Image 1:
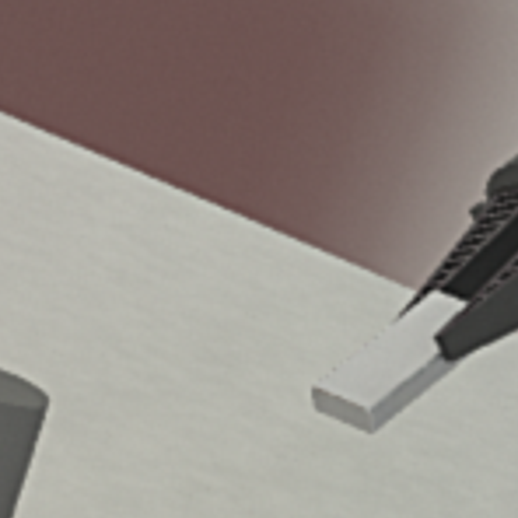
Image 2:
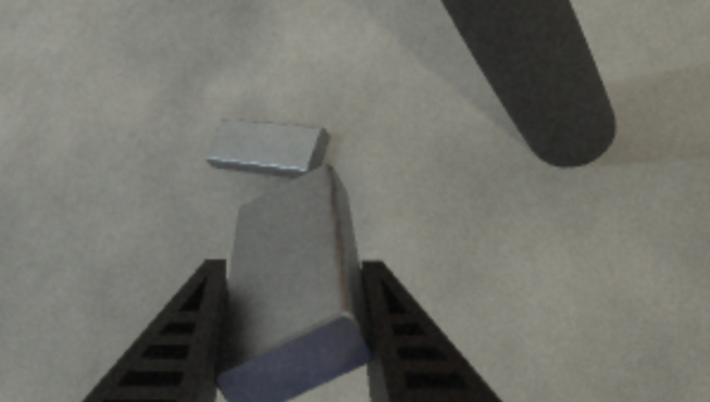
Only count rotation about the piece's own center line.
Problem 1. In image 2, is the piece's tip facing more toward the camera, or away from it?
Away
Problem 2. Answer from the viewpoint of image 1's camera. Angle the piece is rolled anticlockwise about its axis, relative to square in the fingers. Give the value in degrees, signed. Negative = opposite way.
-28.3
